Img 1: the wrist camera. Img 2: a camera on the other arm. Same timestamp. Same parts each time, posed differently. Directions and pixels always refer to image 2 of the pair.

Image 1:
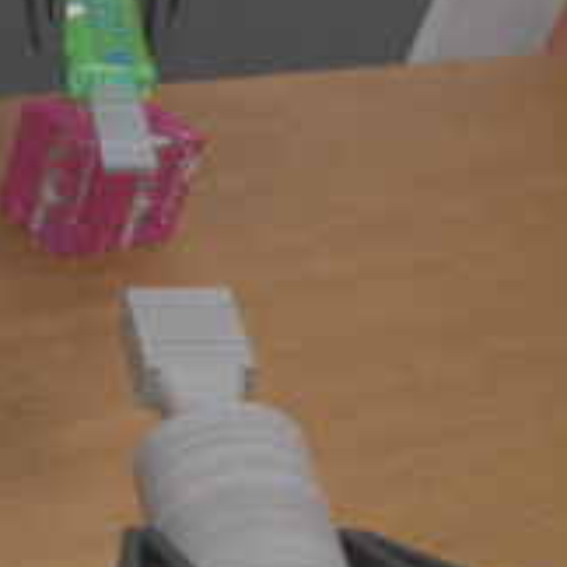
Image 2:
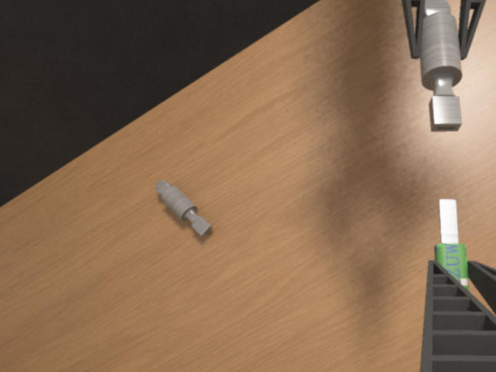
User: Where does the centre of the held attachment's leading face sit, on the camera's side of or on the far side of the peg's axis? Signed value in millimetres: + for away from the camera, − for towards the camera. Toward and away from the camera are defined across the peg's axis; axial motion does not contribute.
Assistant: -3.1
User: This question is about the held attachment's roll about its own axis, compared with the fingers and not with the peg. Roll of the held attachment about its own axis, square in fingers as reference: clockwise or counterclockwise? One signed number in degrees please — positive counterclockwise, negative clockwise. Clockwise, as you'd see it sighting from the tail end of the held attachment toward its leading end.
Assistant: 0
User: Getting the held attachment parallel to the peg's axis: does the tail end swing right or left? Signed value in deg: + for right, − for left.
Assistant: 2

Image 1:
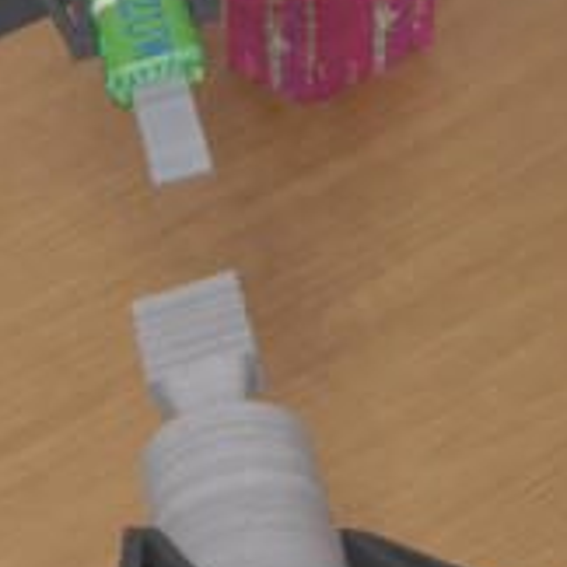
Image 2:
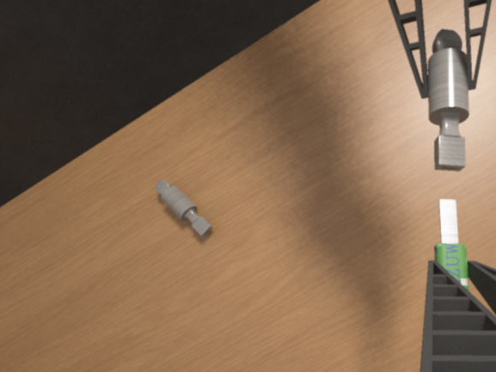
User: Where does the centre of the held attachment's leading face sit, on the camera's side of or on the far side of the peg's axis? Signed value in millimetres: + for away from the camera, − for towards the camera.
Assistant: 4.7
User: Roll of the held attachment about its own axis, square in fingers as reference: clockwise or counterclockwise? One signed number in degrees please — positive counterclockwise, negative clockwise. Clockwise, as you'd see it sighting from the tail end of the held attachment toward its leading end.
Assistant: 26
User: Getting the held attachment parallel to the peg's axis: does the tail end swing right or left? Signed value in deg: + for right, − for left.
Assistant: -2
